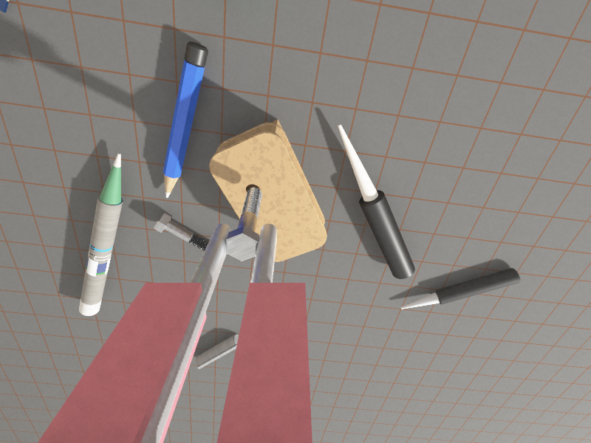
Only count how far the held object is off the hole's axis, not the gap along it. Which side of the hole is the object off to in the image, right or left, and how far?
Right, 1.3 mm
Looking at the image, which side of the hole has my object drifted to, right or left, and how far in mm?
Right, 1.3 mm
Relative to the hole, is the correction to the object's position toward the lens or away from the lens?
Away from the lens
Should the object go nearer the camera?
No
